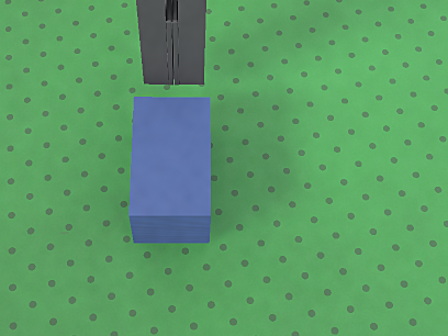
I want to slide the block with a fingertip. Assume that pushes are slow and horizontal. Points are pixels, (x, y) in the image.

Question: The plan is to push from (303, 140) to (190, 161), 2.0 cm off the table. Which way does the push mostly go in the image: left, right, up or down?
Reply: left

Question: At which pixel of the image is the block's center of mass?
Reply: (171, 170)

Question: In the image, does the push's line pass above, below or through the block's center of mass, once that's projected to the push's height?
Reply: Through it

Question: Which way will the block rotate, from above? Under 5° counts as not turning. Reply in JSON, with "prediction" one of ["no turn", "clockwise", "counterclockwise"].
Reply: {"prediction": "no turn"}
